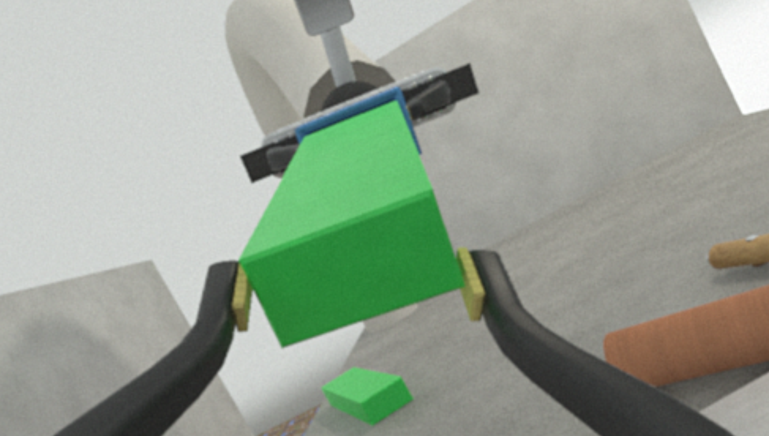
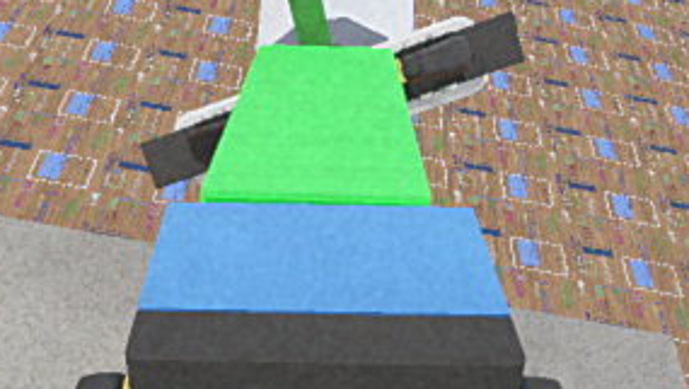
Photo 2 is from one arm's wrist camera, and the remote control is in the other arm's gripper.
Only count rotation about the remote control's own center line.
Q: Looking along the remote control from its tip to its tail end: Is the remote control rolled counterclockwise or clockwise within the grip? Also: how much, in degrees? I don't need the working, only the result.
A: 19.6° clockwise

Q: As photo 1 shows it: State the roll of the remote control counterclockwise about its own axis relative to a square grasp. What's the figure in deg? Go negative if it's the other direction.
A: +19.6
